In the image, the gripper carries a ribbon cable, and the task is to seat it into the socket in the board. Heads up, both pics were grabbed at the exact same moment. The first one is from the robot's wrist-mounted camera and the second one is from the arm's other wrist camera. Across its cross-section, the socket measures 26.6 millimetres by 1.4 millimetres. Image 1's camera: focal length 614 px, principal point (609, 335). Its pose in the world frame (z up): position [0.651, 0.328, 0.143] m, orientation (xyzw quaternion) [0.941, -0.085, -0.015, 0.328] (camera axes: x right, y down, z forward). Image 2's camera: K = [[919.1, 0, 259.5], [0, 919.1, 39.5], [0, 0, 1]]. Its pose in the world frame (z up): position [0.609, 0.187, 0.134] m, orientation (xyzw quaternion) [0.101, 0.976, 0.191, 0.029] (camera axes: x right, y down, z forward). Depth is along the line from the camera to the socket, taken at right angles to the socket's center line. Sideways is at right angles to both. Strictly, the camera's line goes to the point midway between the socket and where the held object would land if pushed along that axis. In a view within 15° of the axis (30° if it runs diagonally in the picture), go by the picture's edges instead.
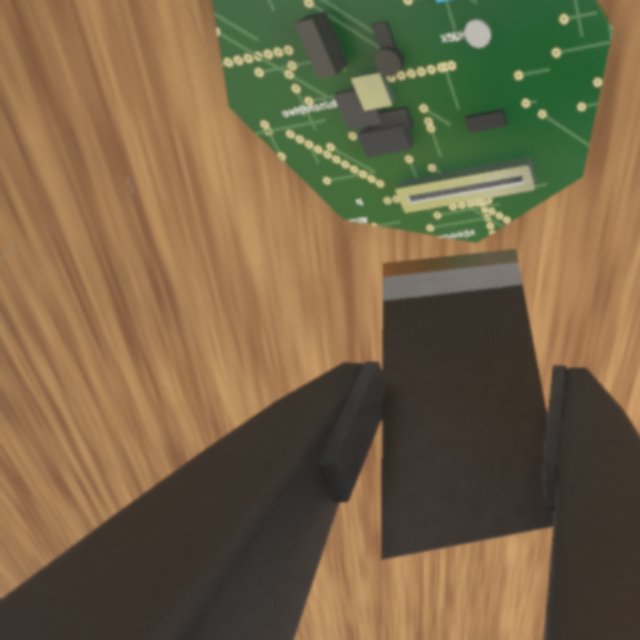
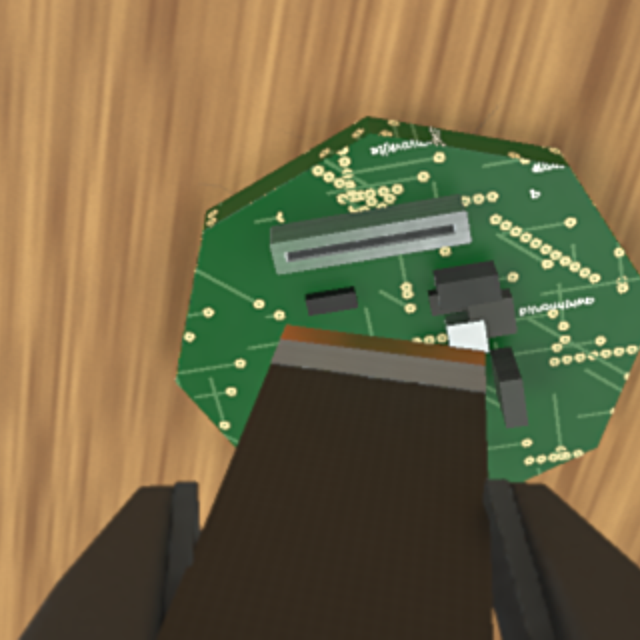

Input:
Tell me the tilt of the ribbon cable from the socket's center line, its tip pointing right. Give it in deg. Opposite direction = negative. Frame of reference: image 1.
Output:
-16

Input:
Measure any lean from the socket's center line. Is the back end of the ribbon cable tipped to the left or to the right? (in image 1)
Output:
right

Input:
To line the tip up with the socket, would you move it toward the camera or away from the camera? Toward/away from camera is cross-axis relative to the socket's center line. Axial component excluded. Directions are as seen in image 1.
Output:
Toward

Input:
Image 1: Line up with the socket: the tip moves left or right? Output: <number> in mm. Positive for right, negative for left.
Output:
-1.7

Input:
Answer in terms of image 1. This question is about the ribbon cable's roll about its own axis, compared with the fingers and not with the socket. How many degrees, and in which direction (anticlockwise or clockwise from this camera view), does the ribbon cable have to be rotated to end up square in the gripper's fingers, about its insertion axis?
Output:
2°, anticlockwise

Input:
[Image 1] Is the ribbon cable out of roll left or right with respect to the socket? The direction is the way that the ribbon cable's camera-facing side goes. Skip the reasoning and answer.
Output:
Right

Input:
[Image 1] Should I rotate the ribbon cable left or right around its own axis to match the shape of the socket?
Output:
Left

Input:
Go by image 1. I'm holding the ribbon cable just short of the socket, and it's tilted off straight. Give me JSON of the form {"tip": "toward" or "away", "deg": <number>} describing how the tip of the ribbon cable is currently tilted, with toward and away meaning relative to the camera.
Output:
{"tip": "toward", "deg": 7}

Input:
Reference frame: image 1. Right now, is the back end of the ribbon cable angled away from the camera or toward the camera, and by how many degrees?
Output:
Away from the camera, 7 degrees
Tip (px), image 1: (450, 256)
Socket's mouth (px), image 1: (465, 189)
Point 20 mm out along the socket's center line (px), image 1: (449, 232)
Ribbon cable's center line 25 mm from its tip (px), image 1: (460, 355)
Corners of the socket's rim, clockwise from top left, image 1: (408, 196), (521, 176), (522, 182), (410, 202)
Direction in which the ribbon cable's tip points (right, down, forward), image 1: [-0.22, -0.76, 0.61]
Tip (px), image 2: (383, 339)
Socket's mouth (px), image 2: (370, 243)
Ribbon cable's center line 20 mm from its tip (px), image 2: (366, 426)
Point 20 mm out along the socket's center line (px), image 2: (383, 328)
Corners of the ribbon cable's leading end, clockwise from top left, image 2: (289, 325), (481, 349), (480, 354), (289, 329)
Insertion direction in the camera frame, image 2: [0.02, -0.38, 0.93]
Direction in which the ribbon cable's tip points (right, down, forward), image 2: [0.22, -0.16, 0.96]
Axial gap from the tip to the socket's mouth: 25.3 mm
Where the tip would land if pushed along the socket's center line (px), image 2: (365, 229)
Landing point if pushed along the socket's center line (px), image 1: (469, 199)
